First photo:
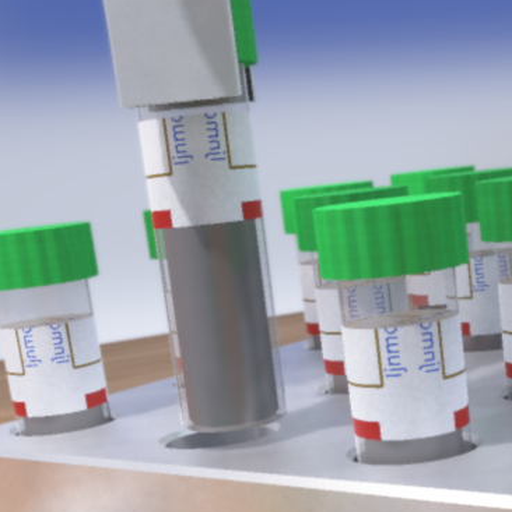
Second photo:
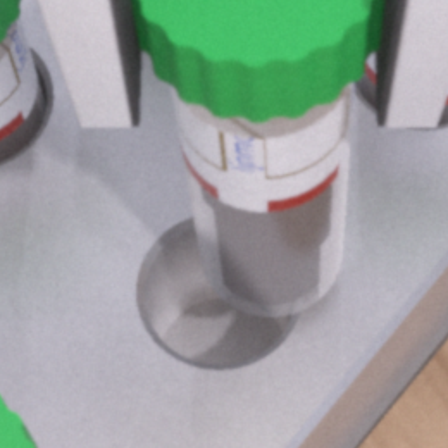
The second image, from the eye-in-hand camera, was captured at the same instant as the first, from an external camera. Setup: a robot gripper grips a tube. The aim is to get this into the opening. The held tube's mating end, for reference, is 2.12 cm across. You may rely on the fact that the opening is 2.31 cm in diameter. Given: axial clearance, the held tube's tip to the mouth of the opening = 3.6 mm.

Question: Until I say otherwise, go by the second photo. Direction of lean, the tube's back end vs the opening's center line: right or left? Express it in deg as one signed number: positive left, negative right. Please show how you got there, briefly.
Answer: Tip at (271, 252)
50 mm back along its center line: (263, 94)
If it were straight, that would be at (274, 96)
The difference has a component of 10.9 px left
At about 8.48 px/mm, that's 10.9 / 8.48 = 1.3 mm
Its back end leans asin(1.3 / 50) = 1° that way, so its tip points right
Answer: 1
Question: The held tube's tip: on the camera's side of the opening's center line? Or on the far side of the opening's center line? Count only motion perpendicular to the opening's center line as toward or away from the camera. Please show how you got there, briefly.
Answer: The second photo: tip at (271, 252), opening at (219, 289)
The first photo: tip at (235, 422), opening at (219, 433)
Let g be the gap along the axis, d the offset away from the second photo's camera, and s the offset to the right in the second photo
s ≈ 7.9 mm
In the second photo it looks 5.0 mm out along the axis: 0.34 g + 0.94 d - 0.05 s = 5.0
In the first photo it looks 1.9 mm out along the axis: 0.98 g - 0.02 d - 0.2 s = 1.9
Solving: g = 3.6 mm, d = 4.4 mm
Answer: Far side
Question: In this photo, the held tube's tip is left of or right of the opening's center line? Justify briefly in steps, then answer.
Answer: Tip at (271, 252), opening at (219, 289)
Gap along the axis ≈ 3.6 mm
Pushed straight in, it lands at (271, 261)
Its miss has a component of 51.9 px right
Scale that way ≈ 6.59 px/mm
Offset = 51.9 / 6.59 = 7.9 mm
Answer: Right
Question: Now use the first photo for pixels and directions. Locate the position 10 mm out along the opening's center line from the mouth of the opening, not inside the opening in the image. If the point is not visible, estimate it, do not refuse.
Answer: (212, 386)
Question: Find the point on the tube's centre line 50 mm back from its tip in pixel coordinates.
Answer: (201, 168)
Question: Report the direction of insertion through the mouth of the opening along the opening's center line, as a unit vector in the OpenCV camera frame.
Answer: [0.11, 0.96, 0.26]
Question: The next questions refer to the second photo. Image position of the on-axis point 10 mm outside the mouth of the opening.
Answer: (218, 265)
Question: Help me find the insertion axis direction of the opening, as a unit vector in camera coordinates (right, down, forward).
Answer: [0.00, 0.36, 0.93]
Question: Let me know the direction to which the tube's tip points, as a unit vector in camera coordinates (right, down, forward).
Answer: [0.03, 0.37, 0.93]
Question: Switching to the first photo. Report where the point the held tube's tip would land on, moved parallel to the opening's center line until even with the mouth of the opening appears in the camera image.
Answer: (237, 439)
